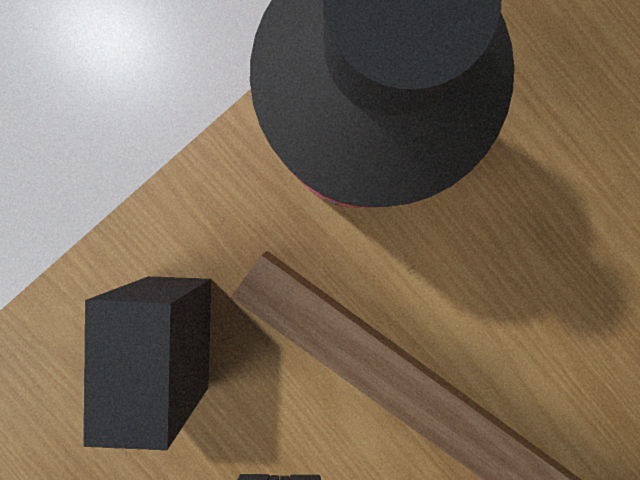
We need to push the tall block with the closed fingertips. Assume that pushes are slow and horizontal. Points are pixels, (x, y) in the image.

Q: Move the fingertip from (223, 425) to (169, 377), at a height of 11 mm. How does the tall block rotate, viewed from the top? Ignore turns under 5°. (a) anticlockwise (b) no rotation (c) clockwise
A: c
